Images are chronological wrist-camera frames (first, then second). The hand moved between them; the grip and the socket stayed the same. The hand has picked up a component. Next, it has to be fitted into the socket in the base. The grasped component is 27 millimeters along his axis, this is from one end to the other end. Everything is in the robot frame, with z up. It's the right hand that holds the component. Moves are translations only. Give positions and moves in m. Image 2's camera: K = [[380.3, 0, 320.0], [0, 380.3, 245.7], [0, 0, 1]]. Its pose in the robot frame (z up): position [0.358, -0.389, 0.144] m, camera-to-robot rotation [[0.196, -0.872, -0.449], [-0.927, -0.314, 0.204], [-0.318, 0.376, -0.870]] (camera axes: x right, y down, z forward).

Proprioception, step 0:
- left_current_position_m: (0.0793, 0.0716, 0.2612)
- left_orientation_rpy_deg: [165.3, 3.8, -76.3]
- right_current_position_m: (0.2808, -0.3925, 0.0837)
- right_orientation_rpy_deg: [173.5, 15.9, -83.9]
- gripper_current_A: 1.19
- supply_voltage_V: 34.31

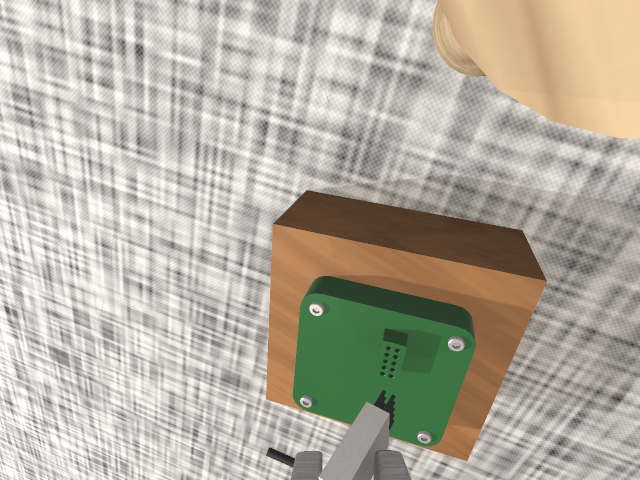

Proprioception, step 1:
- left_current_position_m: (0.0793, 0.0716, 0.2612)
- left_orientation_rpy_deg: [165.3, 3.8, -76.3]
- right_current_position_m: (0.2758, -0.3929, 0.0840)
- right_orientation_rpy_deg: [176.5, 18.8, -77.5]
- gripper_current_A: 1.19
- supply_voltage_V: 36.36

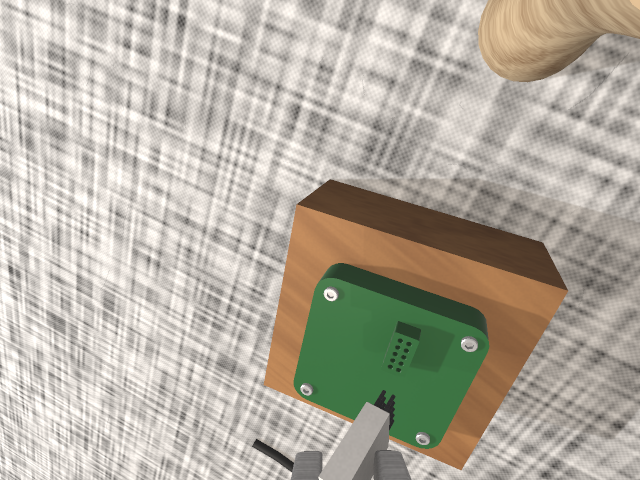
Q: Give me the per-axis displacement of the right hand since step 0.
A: (-0.0050, -0.0004, 0.0003)
